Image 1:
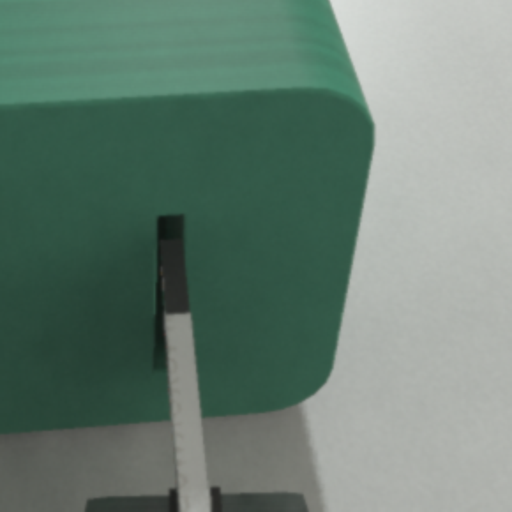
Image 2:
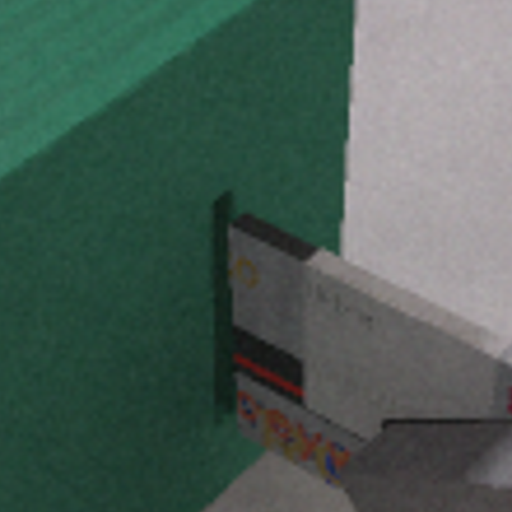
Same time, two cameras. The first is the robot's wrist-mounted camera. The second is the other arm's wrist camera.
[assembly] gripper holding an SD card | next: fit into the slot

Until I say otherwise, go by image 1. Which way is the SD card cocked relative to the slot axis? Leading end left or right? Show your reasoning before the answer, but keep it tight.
Leading end at (175, 317)
10 mm back along its center line: (183, 417)
If it were straight, that would be at (188, 417)
The difference has a component of 4.2 px left
At about 11.17 px/mm, that's 4.2 / 11.17 = 0.4 mm
Its rear end leans asin(0.4 / 10) = 2° that way, so its leading end points right
So: right

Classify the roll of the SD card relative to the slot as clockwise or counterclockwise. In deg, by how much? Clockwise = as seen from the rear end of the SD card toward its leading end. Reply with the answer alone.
counterclockwise, 3°

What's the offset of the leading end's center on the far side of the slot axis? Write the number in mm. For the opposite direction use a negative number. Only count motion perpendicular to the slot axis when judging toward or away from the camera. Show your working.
Image 1: leading end at (175, 317), slot at (168, 298)
Image 2: leading end at (240, 328), slot at (223, 314)
Let g be the gap along the axis, d the offset away from image 1's camera, and s the offset to the right in image 1
s ≈ 0.4 mm
In image 1 it looks 1.8 mm out along the axis: 0.82 g + 0.57 d = 1.8
In image 2 it looks 0.4 mm across the axis (down is positive): 0.61 d - 0.79 s = 0.4
Solving: g = 1.4 mm, d = 1.2 mm
So: +1.2

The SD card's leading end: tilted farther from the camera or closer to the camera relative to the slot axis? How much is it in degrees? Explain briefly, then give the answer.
If it were straight, the SD card would be seen about 56° from end-on
It's seen about 56° from end-on
Its rear end leans 56 - 56 = 0°
So: 0°
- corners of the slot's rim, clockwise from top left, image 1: (157, 216), (185, 215), (177, 370), (153, 372)
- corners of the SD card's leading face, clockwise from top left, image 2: (226, 224), (243, 210), (251, 418), (237, 431)
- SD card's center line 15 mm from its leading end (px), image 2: (383, 404)
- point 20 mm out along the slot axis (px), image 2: (423, 412)
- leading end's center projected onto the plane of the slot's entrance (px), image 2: (227, 322)
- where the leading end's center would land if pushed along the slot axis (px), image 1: (173, 305)
